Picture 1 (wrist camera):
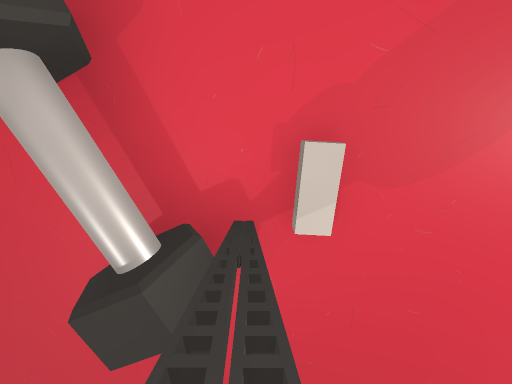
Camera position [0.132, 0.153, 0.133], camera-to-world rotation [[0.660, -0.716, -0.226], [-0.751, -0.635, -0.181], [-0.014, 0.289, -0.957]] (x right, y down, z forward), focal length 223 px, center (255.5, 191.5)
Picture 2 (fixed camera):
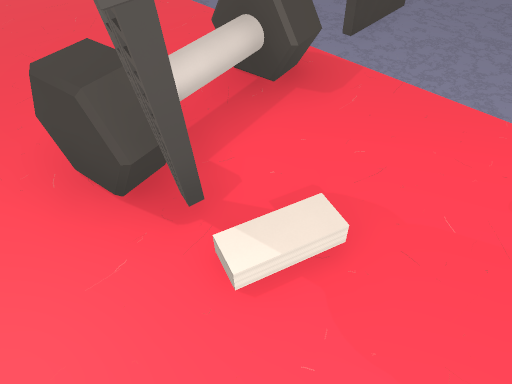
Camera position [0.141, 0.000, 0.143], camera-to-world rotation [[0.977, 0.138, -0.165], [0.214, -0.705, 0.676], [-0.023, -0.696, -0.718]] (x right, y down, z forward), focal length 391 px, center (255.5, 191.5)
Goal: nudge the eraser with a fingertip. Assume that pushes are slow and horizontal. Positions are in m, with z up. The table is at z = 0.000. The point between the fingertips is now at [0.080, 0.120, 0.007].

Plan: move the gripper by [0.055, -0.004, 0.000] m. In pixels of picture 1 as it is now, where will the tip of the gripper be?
[312, 165]

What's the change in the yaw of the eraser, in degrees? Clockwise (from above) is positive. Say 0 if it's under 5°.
20

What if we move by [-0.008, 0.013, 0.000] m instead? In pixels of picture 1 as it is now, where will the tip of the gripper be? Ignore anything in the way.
[219, 223]

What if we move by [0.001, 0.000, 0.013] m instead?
[243, 235]

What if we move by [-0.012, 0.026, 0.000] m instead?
[199, 214]
